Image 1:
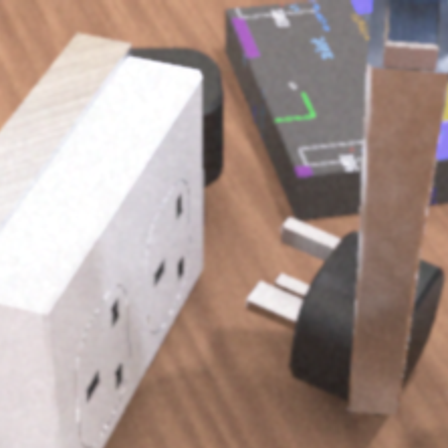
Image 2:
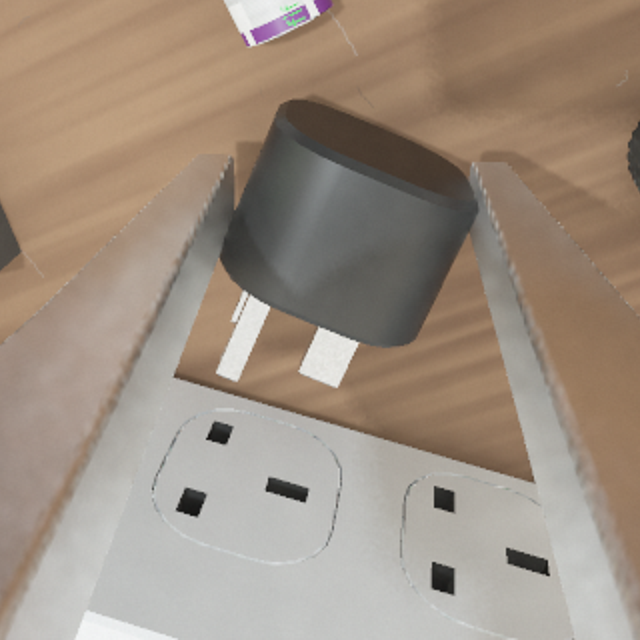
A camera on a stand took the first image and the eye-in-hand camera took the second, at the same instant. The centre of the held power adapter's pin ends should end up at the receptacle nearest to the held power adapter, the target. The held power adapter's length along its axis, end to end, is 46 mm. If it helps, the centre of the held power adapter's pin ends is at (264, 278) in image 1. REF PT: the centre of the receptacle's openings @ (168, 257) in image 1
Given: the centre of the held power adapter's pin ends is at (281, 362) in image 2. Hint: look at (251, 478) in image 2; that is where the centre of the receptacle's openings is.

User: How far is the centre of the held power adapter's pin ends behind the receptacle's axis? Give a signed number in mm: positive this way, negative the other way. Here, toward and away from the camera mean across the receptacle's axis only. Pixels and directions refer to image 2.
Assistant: 0
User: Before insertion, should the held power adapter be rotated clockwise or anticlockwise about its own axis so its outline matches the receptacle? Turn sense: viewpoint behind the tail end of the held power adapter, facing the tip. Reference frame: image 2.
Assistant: clockwise
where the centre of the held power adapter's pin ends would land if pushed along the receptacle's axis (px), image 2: (251, 478)
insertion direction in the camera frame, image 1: [-0.96, -0.23, 0.15]
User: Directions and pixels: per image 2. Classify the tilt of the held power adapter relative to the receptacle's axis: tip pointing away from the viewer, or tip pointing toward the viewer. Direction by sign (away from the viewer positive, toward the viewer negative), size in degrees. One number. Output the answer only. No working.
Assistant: -6
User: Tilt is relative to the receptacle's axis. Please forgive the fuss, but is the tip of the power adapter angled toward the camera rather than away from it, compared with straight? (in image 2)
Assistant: Yes
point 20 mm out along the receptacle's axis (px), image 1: (236, 272)
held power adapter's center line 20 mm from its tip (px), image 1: (328, 306)
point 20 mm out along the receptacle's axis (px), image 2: (272, 397)
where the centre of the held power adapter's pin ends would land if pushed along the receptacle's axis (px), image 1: (168, 257)
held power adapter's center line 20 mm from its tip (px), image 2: (322, 272)
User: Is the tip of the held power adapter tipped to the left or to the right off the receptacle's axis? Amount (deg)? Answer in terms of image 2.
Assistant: 9° left
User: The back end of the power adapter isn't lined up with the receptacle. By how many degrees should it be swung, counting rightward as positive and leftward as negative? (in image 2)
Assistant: -9°
